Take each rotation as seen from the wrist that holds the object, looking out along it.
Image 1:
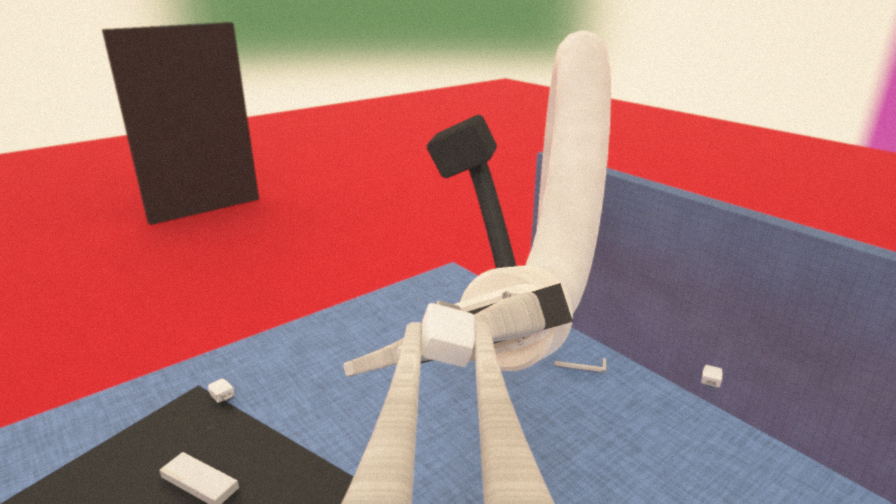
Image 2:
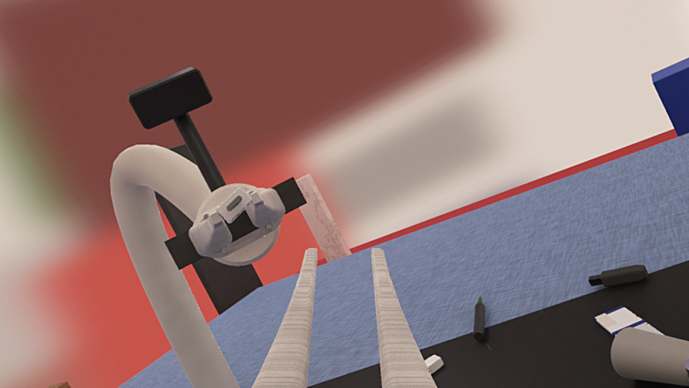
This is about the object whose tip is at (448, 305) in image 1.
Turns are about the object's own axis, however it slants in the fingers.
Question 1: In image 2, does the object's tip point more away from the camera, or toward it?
Toward
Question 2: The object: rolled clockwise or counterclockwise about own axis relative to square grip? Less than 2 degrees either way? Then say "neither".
Clockwise
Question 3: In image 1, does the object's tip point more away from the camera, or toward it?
Away
